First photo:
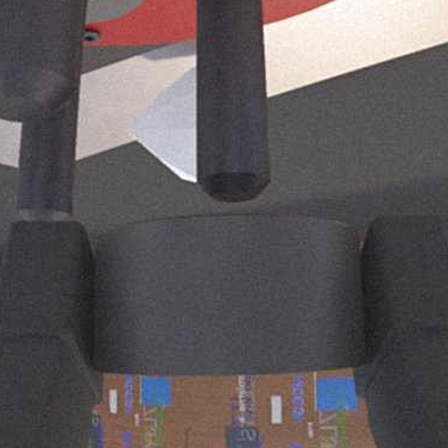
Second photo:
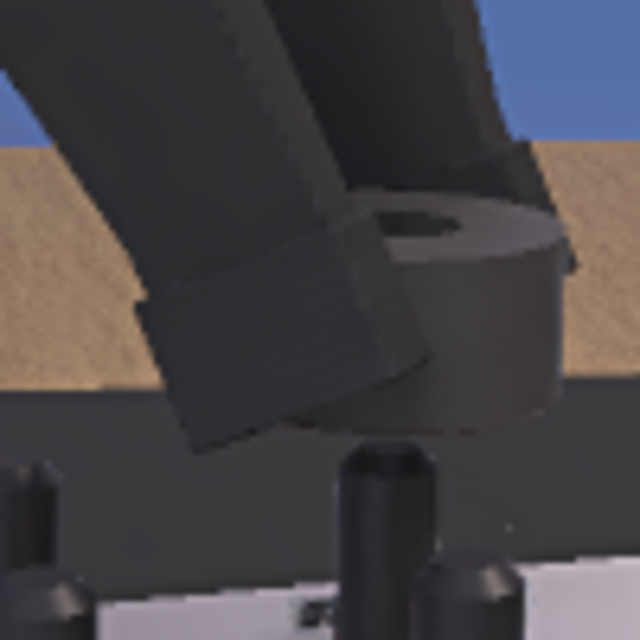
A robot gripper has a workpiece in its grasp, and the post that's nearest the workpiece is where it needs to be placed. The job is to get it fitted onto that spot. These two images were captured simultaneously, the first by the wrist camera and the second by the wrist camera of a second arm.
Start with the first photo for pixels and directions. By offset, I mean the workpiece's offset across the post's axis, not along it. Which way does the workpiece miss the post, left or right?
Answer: left

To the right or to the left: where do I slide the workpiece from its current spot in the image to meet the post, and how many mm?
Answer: To the right, 1 mm
